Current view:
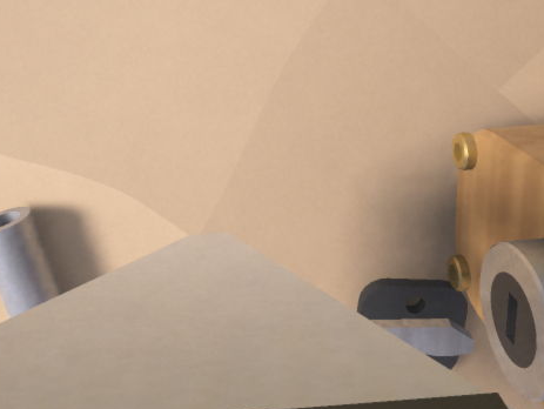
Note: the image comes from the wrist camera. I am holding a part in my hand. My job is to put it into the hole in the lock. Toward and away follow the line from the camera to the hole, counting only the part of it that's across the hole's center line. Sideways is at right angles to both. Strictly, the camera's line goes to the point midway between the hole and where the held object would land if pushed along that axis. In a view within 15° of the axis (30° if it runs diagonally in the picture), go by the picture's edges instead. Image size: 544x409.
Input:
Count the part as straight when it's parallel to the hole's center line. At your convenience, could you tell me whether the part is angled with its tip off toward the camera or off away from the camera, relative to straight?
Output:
Toward
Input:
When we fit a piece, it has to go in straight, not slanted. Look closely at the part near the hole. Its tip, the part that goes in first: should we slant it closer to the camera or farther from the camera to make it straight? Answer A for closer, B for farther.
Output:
B
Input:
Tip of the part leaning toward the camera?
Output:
Yes
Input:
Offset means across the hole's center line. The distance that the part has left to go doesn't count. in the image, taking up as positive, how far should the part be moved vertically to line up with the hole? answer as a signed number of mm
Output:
+3 mm
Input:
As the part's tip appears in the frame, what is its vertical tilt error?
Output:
Tip tilted down
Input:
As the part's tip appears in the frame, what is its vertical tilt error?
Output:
Tip tilted down
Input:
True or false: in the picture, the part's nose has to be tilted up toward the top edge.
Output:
True
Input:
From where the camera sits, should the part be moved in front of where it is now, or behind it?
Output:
in front
